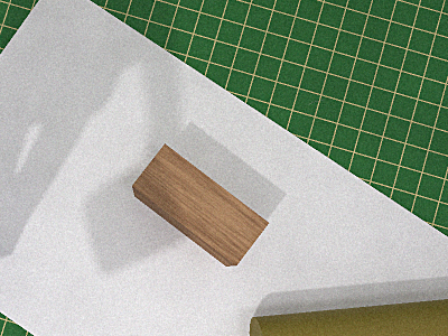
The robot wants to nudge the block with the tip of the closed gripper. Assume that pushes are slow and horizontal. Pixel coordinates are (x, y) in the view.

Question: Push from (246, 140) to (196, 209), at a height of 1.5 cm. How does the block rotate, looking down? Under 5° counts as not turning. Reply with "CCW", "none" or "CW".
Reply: none
